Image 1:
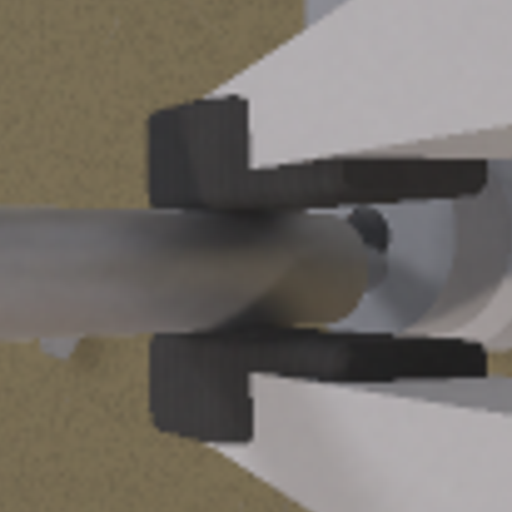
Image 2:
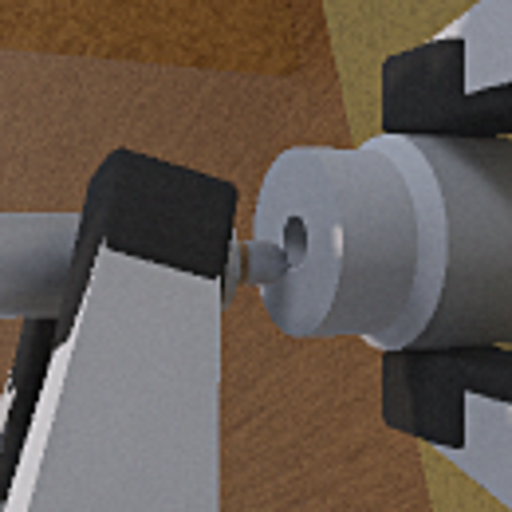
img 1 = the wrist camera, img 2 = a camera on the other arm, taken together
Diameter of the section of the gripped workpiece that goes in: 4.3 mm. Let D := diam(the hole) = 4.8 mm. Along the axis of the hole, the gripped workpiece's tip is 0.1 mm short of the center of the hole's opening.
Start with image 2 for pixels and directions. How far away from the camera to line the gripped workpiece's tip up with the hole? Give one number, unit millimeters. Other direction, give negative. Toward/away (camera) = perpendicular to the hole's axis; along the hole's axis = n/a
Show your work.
Image 2: tip at (281, 262), hole at (294, 242)
Image 1: tip at (374, 268), hole at (364, 236)
Let g be the gap along the axis, d the offset away from image 2's camera, and s the offset downward in image 2
s ≈ 1.9 mm
In image 2 it looks 1.1 mm out along the axis: 0.89 g + 0.46 d = 1.1
In image 1 it looks 2.6 mm across the axis (down is positive): 0.96 d + 0.27 s = 2.6
Solving: g = 0.1 mm, d = 2.2 mm
Answer: -2.2
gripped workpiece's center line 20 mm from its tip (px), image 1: (199, 270)
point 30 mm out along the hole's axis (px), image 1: (86, 235)
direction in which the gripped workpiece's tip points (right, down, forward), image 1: [0.83, -0.02, 0.55]
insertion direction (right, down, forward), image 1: [0.83, -0.02, 0.55]
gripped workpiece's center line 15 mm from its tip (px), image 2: (129, 263)
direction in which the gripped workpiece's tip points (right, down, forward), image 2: [0.94, 0.00, 0.35]
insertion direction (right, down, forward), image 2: [0.94, 0.00, 0.35]
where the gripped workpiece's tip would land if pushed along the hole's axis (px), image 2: (283, 262)
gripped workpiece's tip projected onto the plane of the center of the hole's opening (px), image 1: (375, 268)
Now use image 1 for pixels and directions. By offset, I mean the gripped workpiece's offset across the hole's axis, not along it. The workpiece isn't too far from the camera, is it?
No, it isn't.
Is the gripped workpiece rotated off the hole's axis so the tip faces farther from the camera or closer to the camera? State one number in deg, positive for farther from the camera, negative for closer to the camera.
0
